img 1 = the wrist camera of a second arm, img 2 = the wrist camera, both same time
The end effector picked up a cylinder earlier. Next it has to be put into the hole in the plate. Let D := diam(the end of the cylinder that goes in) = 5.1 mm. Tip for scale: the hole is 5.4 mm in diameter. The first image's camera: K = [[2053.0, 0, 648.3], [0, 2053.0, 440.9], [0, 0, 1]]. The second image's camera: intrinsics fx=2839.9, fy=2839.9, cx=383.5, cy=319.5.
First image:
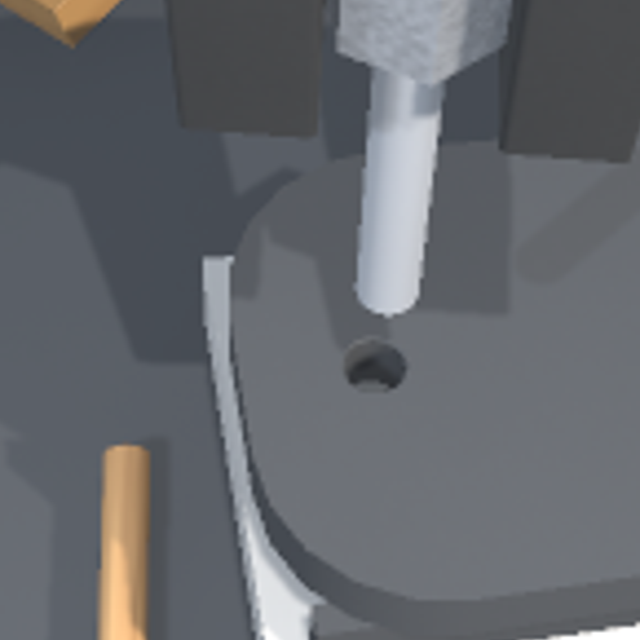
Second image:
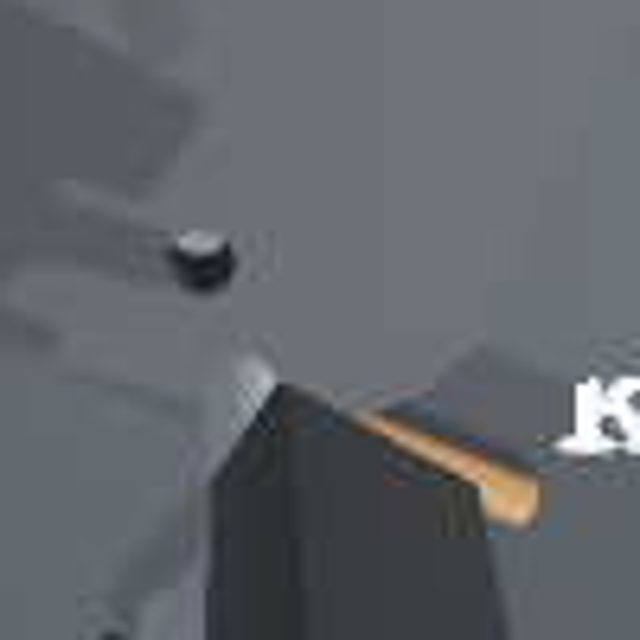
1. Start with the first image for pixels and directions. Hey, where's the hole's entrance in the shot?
[374, 365]
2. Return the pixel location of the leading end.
[387, 291]
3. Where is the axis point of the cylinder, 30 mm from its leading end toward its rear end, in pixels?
[411, 46]
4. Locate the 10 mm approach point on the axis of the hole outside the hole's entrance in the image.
[380, 304]
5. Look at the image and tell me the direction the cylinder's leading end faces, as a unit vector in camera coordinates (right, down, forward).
[-0.16, 0.50, 0.85]
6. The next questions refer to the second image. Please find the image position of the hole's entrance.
[199, 263]
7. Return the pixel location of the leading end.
[241, 384]
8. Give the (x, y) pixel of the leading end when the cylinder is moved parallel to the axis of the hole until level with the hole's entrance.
[237, 280]
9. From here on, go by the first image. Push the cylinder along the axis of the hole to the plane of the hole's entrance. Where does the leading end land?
[376, 397]
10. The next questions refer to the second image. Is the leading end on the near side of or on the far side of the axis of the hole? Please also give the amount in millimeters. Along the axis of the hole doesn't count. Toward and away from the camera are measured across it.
far side, 2 mm
